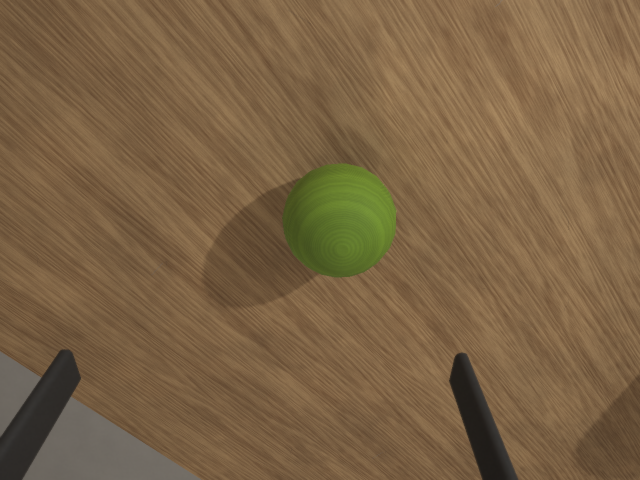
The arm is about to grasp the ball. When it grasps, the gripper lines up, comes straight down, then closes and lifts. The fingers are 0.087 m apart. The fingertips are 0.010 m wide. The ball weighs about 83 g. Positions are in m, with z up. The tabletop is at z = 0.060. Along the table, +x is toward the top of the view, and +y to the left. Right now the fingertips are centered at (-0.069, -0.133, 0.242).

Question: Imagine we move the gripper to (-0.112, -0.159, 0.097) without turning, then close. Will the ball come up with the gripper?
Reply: Yes.

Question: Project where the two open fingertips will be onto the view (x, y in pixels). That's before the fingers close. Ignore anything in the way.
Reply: (262, 229) and (416, 231)

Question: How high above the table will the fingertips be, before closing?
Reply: 0.037 m

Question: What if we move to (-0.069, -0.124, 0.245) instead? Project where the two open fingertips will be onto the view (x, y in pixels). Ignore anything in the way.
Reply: (35, 371) and (415, 374)

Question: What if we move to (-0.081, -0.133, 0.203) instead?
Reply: (144, 301) and (413, 304)

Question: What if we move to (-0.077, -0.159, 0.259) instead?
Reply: (174, 451) and (585, 453)

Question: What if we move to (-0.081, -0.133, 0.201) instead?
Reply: (146, 297) and (412, 300)

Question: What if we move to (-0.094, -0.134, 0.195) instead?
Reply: (161, 316) and (408, 318)

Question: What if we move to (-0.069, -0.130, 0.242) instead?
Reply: (65, 363) and (438, 366)

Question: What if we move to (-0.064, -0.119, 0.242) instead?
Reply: (9, 349) and (391, 352)
